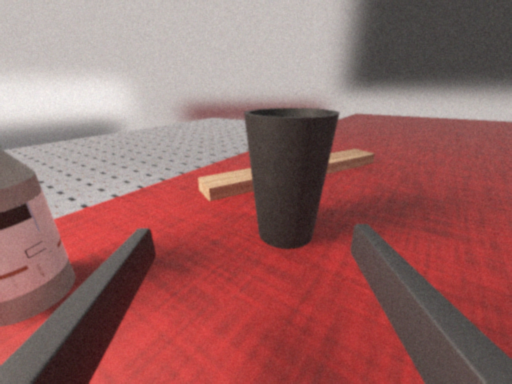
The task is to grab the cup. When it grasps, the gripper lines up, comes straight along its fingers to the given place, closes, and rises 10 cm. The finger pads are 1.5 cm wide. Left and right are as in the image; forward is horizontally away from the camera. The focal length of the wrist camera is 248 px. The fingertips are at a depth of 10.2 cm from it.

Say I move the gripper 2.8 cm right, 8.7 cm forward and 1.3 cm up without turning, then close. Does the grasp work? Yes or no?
Yes
